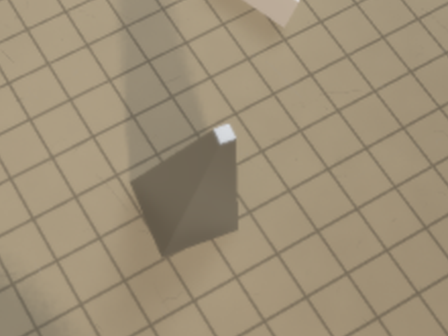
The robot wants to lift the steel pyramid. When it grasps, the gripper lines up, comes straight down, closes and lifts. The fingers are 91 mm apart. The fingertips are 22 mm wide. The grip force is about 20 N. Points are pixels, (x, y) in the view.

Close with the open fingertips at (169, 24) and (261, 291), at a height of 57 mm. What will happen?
It's held firmly, and lifts cleanly.
